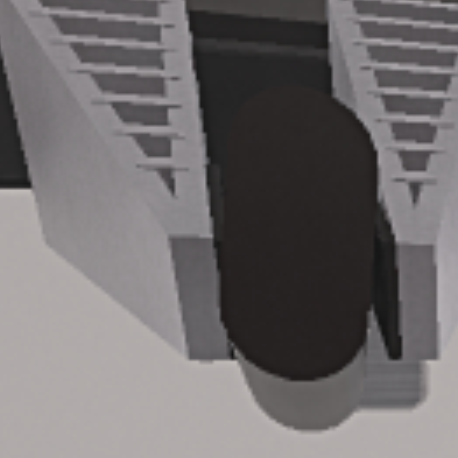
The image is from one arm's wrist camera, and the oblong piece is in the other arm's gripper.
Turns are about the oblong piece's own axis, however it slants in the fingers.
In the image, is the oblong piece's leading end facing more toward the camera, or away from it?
Toward
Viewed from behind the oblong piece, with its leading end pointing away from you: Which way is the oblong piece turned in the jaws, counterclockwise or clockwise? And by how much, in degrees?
Counterclockwise, 11°
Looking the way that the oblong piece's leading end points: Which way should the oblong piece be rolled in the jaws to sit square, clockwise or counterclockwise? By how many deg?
Clockwise, 11°
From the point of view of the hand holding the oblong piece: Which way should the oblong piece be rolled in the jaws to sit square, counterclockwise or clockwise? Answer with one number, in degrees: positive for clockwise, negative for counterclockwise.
11
